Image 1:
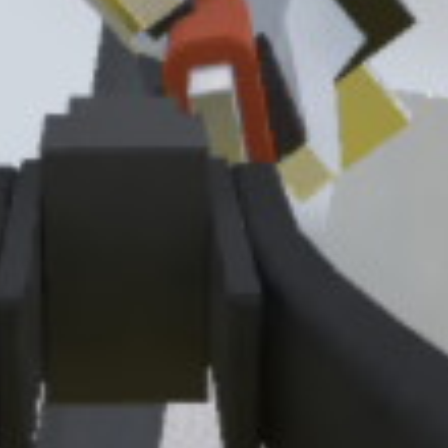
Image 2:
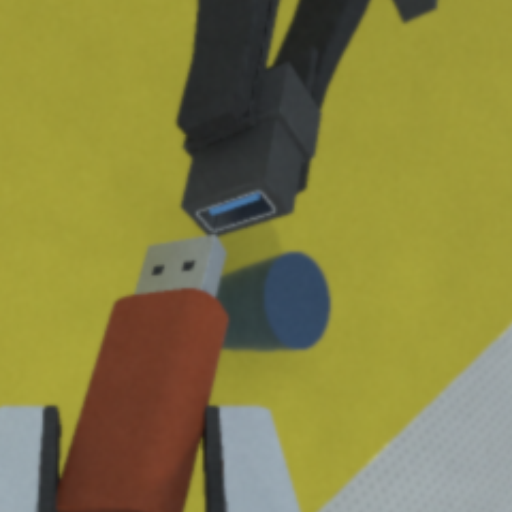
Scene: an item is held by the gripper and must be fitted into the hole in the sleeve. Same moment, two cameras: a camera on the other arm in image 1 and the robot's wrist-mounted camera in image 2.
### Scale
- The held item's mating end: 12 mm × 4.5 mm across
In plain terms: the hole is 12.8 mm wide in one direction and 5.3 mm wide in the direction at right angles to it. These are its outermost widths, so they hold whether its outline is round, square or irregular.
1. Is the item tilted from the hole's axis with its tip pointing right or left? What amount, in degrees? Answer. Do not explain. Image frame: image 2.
right, 2 deg

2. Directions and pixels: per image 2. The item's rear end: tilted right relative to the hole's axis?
no

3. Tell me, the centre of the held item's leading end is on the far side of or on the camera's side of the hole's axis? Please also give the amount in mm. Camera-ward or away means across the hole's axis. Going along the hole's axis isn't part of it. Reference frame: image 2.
camera's side, 6.9 mm

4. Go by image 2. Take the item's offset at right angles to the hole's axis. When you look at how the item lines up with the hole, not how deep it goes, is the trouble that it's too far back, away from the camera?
No

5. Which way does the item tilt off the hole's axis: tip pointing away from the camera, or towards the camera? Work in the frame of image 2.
away

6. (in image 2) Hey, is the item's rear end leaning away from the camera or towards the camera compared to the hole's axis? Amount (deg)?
towards, 2 deg

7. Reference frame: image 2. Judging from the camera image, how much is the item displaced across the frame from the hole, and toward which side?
6.5 mm toward the left

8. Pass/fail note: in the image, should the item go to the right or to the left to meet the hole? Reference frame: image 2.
To the right

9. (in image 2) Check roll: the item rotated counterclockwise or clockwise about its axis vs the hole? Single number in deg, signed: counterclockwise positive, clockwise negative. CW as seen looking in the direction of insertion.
-10

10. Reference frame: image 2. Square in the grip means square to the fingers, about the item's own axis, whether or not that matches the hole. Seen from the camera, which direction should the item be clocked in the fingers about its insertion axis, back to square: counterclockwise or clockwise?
clockwise

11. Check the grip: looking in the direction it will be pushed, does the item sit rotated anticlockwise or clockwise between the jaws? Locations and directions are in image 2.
It sits rotated anticlockwise between the jaws.
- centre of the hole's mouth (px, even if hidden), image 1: (124, 188)
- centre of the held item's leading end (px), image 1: (220, 149)
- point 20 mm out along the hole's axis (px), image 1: (124, 132)
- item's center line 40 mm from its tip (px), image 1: (216, 64)
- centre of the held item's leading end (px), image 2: (187, 248)
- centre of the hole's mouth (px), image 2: (235, 211)
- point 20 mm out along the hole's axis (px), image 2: (215, 309)
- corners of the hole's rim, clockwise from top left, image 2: (196, 212), (259, 191), (275, 210), (213, 230)
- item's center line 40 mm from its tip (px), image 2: (125, 478)
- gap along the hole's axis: 14.5 mm
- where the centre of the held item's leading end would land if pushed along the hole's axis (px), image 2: (203, 176)
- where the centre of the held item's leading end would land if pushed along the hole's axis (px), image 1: (230, 190)
